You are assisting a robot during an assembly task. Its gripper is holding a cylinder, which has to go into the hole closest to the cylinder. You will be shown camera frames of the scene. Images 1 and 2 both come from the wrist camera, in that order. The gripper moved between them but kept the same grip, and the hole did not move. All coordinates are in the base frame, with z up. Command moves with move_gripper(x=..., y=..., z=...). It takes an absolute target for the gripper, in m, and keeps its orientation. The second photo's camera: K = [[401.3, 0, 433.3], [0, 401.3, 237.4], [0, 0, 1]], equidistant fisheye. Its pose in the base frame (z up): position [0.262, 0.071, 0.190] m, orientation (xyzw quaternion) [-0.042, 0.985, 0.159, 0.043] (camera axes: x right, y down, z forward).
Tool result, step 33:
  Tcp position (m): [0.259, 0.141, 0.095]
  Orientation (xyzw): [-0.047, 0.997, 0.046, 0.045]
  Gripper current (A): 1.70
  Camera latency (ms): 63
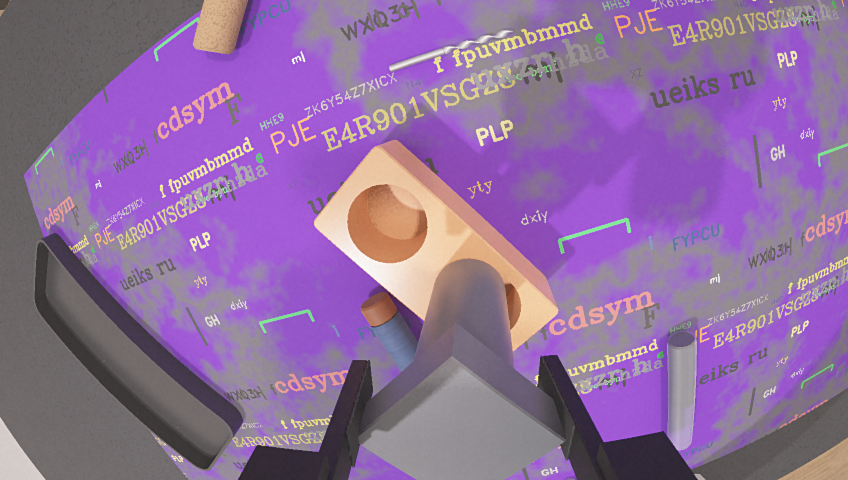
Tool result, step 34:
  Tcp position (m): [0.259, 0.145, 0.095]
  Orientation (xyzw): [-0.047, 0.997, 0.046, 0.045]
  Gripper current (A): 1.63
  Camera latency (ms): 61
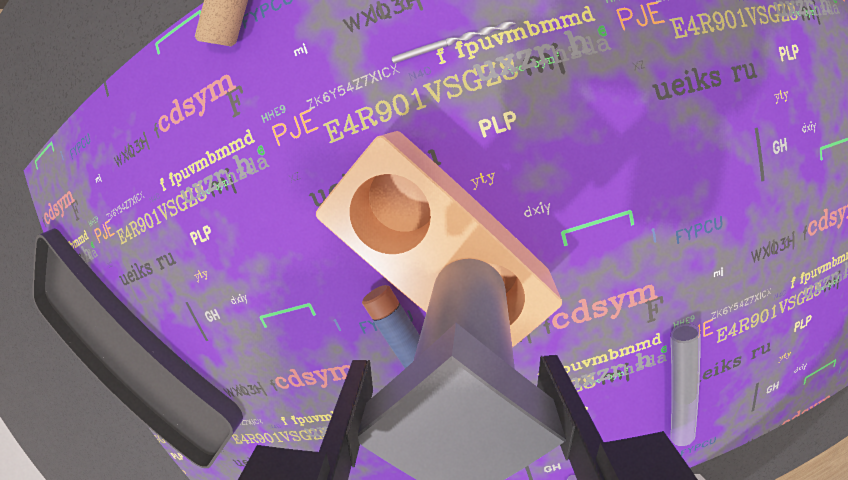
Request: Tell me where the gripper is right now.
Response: [0.259, 0.145, 0.095]
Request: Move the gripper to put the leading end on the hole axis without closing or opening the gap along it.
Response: move_gripper(x=0.251, y=0.149, z=0.095)
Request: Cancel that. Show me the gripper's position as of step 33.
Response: [0.259, 0.141, 0.095]
